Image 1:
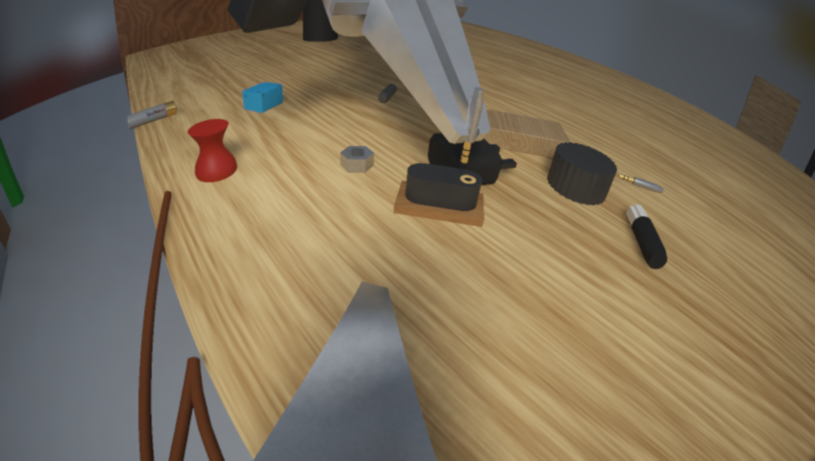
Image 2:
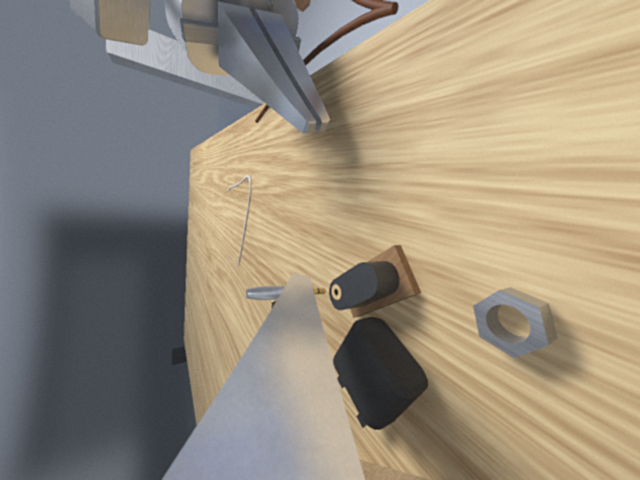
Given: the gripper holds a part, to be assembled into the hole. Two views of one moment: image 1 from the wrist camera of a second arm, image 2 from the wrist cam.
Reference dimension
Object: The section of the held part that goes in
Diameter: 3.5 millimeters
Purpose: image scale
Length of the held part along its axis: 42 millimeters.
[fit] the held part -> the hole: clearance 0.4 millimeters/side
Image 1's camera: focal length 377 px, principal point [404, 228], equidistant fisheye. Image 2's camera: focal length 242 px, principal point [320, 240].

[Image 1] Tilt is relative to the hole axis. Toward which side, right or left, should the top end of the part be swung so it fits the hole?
left

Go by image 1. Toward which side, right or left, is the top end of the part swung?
right

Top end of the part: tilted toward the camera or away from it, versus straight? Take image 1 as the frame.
Toward

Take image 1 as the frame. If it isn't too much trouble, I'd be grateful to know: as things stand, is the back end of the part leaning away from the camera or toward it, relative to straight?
Toward

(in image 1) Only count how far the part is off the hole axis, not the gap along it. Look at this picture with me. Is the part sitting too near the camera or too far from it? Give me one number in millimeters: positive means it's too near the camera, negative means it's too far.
+0.9 mm

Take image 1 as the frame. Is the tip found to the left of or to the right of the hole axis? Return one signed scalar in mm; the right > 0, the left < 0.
-3.9

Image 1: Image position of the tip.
[463, 161]

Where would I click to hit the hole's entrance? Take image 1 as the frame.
[468, 179]

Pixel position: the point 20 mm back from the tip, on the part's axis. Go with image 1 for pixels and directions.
[470, 128]

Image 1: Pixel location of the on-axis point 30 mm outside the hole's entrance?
[477, 129]

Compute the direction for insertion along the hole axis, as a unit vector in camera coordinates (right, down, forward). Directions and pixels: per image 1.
[-0.08, 0.78, 0.62]

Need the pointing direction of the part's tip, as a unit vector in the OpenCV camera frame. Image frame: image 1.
[-0.08, 0.72, 0.69]

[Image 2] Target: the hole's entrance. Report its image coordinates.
[336, 292]

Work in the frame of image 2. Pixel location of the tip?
[324, 290]

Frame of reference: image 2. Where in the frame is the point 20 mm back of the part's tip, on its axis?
[290, 292]

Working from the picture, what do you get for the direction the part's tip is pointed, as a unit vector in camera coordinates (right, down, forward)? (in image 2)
[0.86, 0.07, 0.50]

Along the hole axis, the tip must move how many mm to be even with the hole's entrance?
10.5 mm

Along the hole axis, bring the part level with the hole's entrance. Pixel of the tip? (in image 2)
[339, 288]

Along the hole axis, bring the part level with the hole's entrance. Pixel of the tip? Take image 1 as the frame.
[460, 178]
